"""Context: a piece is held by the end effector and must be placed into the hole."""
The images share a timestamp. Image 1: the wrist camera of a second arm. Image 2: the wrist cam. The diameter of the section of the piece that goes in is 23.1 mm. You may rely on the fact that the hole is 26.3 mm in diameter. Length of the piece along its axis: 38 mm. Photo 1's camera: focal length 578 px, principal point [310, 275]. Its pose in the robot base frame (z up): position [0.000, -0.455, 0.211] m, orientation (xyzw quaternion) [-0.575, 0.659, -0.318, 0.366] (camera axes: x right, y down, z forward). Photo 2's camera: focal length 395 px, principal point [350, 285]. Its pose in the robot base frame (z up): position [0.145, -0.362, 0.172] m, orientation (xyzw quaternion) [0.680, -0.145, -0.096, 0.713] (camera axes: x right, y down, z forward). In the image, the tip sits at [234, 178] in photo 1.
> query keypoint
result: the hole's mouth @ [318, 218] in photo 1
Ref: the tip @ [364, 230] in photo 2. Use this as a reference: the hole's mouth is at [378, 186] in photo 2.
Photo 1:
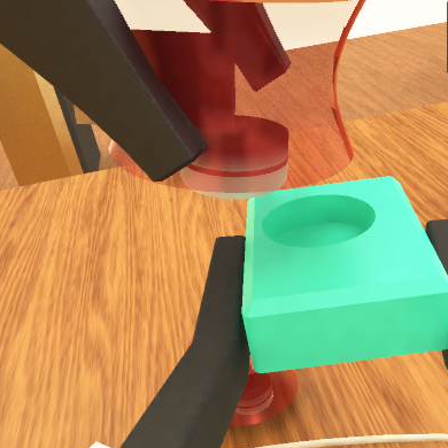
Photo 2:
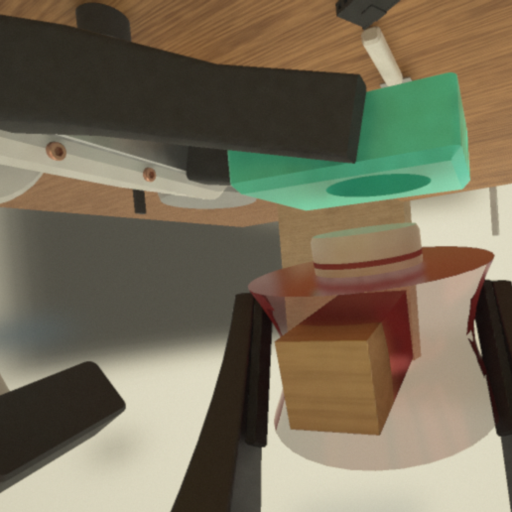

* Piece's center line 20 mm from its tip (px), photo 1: [233, 85]
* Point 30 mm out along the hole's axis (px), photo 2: [387, 305]
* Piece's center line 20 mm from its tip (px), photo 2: [375, 320]

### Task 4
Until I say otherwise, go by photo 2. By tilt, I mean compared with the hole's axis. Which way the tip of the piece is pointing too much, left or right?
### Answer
It points too much to the left.

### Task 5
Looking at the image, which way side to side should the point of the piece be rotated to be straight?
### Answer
Right

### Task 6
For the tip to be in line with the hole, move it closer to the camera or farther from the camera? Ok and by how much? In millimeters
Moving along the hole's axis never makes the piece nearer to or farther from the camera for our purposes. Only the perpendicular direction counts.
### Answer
16.8 mm farther
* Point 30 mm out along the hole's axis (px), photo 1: [303, 86]
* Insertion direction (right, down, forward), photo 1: [0.11, 0.84, 0.53]
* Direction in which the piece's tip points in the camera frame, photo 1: [-0.06, 0.85, 0.52]
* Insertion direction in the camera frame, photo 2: [-0.08, -1.00, -0.04]
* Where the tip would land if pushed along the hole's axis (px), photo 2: [359, 172]
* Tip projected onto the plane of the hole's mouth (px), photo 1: [243, 226]

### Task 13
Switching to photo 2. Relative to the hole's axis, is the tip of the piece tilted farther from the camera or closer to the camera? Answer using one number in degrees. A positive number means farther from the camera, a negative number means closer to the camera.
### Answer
-9.0

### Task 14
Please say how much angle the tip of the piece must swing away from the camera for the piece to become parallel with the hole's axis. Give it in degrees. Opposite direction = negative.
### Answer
9.0
